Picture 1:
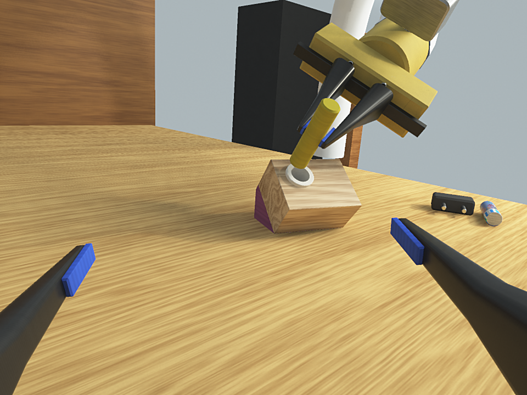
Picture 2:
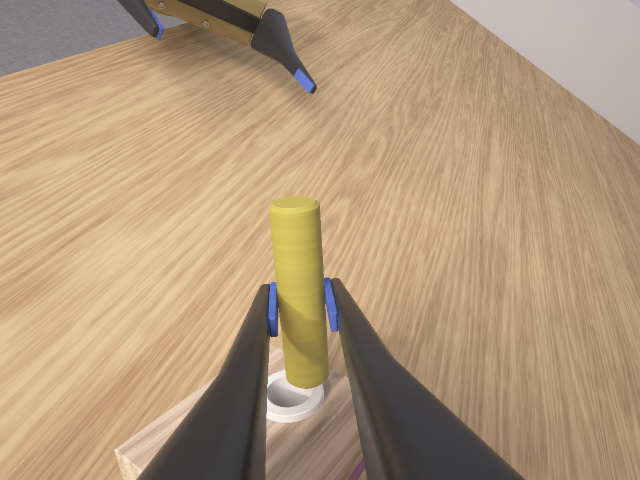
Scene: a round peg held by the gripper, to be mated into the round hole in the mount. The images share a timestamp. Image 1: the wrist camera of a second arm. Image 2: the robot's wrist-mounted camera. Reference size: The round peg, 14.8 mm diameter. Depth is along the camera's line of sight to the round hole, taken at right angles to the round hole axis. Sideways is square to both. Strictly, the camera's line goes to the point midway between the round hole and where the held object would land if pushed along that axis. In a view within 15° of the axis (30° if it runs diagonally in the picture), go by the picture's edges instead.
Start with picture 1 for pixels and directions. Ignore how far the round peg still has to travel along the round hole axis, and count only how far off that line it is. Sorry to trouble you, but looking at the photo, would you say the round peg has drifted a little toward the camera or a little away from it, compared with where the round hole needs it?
away
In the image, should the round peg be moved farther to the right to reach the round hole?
Yes
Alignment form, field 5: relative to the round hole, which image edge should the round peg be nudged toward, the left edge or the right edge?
Right edge
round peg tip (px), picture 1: (297, 162)
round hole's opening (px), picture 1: (300, 173)
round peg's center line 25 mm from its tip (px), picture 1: (310, 141)
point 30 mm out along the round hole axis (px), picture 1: (315, 148)
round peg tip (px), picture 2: (307, 376)
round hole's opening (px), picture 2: (289, 390)
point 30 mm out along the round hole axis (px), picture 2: (282, 316)
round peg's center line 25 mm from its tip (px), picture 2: (302, 312)
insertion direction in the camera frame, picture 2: [0.05, 0.92, 0.38]
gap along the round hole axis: 7 mm
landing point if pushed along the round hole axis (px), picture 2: (309, 391)
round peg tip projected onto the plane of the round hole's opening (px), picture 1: (294, 168)
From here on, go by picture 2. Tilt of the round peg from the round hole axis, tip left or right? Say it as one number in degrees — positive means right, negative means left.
0
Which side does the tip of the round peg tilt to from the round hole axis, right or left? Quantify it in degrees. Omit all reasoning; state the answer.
0°
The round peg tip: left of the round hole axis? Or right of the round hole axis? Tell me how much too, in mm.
7 mm right
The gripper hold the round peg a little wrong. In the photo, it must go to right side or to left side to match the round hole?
Left side
